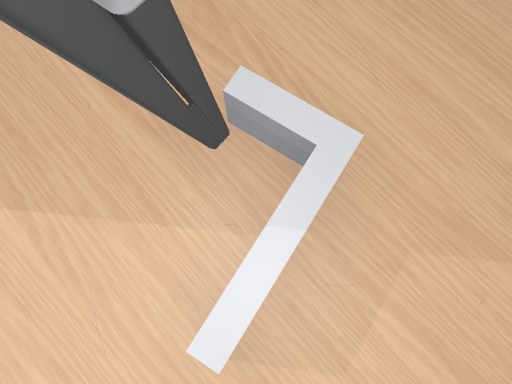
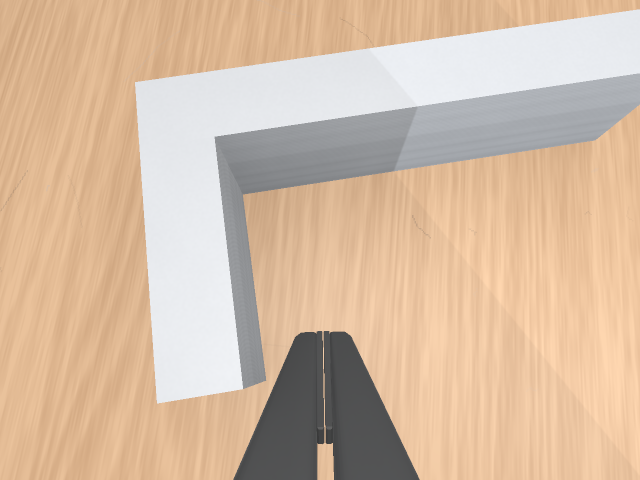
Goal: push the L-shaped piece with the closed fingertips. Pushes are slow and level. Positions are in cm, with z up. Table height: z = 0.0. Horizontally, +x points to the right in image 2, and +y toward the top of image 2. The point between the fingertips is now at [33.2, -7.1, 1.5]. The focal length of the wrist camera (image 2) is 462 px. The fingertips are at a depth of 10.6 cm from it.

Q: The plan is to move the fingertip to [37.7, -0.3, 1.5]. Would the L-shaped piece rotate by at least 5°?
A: Yes

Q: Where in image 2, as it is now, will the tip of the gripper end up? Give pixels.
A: [492, 76]

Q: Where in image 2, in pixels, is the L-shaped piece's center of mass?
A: [345, 160]
